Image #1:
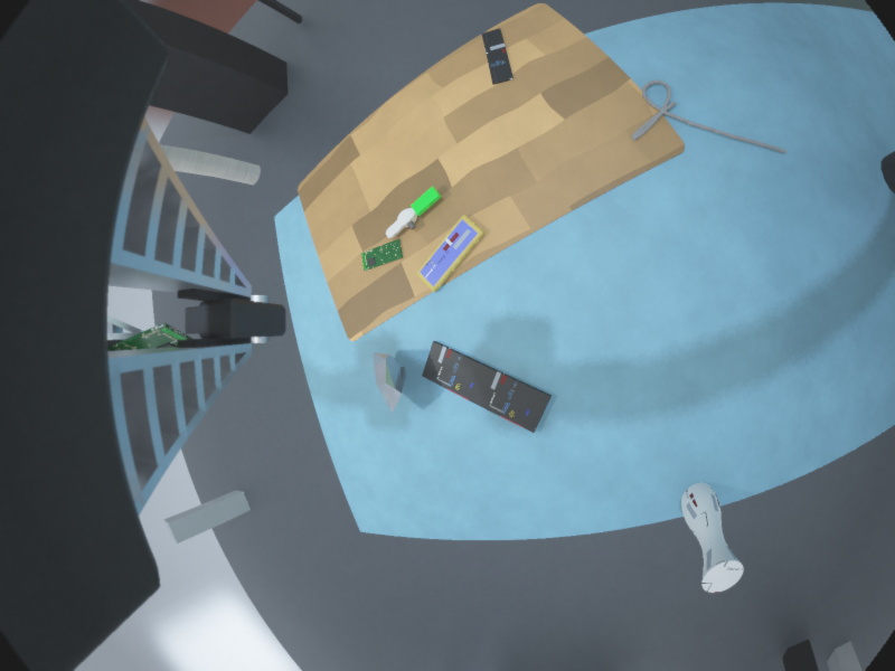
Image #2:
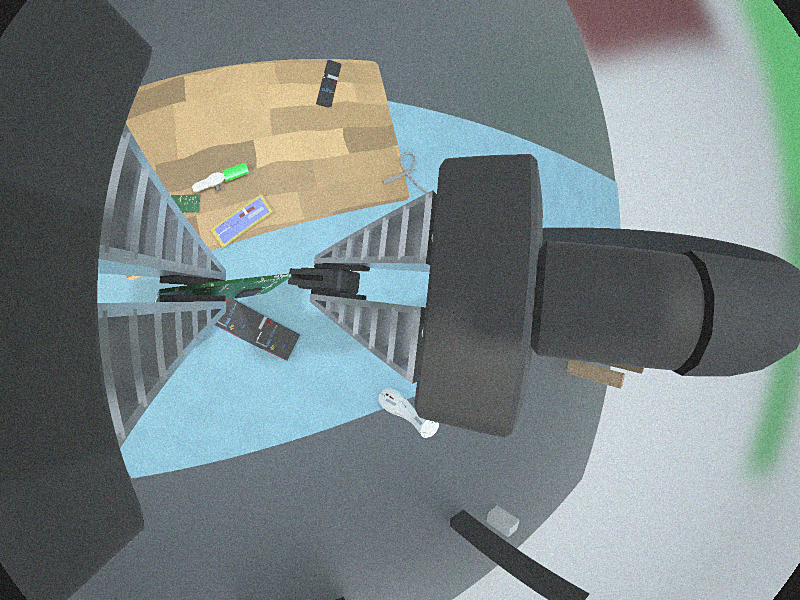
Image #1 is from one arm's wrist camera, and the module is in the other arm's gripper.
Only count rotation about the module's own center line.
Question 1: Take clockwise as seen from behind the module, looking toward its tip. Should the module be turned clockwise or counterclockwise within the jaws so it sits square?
clockwise
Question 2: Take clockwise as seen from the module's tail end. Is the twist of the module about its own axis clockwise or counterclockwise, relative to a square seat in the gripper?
counterclockwise
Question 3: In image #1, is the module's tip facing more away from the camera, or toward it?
toward
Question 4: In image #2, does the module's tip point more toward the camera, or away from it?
away
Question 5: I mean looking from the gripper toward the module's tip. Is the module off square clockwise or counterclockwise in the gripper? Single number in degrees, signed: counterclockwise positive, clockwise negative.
17
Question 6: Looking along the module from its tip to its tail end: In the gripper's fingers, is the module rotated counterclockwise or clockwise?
clockwise
